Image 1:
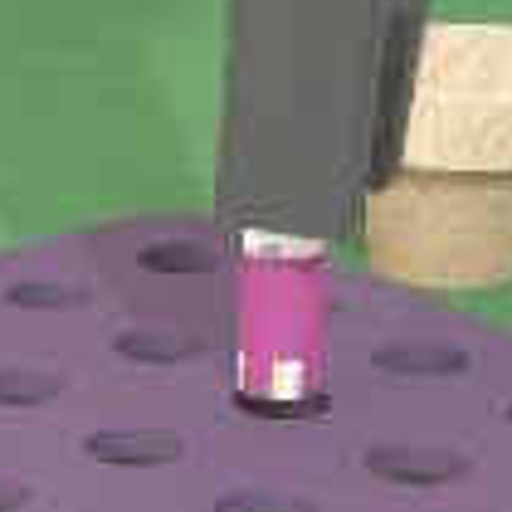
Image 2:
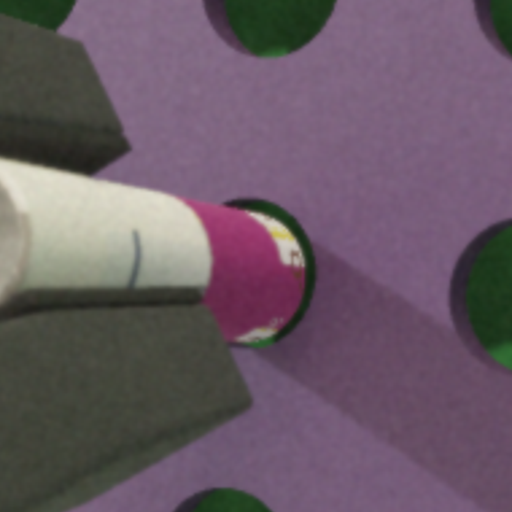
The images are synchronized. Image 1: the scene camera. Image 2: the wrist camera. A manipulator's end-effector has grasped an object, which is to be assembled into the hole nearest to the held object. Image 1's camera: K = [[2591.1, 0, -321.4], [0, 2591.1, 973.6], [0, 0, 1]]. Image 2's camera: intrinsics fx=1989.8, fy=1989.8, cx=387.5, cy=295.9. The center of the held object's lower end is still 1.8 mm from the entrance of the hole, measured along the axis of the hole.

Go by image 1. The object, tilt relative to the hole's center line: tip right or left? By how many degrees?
Right, 2°
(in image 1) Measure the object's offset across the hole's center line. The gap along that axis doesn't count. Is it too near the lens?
No
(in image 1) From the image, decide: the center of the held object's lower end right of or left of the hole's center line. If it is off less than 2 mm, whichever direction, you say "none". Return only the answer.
none
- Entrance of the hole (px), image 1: (281, 401)
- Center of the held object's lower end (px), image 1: (279, 385)
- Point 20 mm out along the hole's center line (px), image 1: (296, 247)
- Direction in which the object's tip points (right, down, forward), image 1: [0.08, 0.82, 0.56]
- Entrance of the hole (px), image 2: (246, 273)
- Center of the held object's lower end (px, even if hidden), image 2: (246, 277)
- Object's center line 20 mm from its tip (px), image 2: (134, 262)
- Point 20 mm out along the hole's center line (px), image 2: (128, 266)
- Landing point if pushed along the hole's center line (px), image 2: (256, 278)
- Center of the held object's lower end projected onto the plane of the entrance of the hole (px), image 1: (278, 398)
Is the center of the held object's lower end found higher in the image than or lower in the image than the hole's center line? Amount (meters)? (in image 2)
Lower, 0.0003 m
